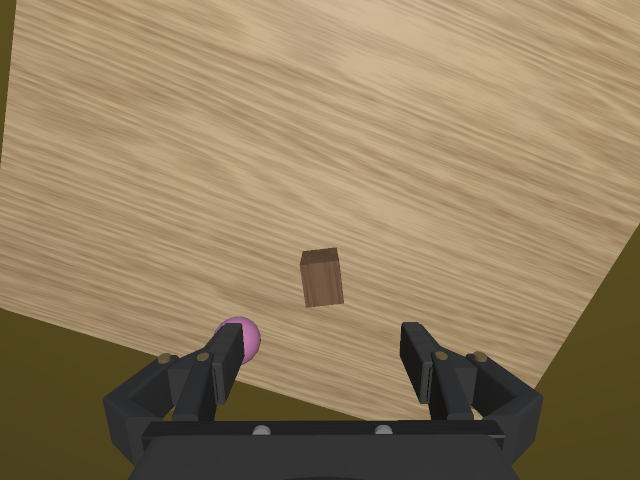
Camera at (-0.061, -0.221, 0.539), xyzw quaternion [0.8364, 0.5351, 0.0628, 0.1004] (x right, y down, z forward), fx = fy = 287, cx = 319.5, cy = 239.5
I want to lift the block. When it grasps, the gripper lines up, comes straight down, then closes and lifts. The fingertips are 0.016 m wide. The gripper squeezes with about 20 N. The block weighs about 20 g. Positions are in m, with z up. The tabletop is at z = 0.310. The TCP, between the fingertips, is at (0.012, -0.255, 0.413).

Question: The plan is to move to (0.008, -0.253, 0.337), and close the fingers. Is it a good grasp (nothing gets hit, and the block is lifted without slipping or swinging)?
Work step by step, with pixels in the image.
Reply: Open fingertips: (268, 275) and (371, 274)
Their height above the table: 0.027 m
Way in: clear.
The fingers overlap it by 0.010 m from their tips.
Width at the pads: 0.029 m
Once gripped, the pads press on it head-on.
Weight: about 20 g
Center of mass: (322, 275), 0.004 m horizontally from the middle of where it's gripped
The pads can hold that.
Answer: Yes.

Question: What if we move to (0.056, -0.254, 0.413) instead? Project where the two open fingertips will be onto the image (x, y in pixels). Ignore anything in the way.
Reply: (284, 407) and (431, 406)

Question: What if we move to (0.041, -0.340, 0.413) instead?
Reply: (129, 440) and (271, 439)

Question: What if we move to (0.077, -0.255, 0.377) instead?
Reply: (304, 387) and (420, 387)

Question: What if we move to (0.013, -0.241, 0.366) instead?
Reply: (281, 290) and (400, 290)

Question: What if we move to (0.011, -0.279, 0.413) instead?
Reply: (199, 356) and (352, 355)

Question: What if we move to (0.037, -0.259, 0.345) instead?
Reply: (278, 316) and (381, 315)

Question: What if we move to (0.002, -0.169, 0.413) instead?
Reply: (398, 252) and (568, 250)

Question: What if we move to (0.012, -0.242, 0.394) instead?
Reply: (273, 311) and (412, 311)
